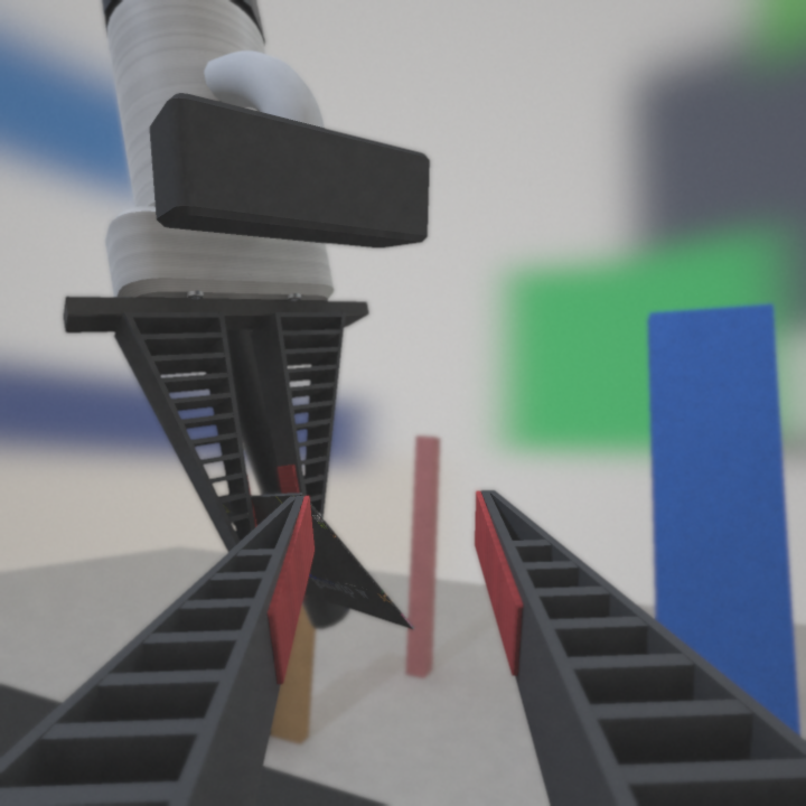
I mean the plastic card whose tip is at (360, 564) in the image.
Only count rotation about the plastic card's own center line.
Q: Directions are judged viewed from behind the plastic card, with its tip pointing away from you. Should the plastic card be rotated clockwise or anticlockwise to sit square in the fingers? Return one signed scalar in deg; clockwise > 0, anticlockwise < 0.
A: -31

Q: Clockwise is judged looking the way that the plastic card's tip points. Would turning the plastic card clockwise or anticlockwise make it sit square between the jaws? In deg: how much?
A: 31° anticlockwise
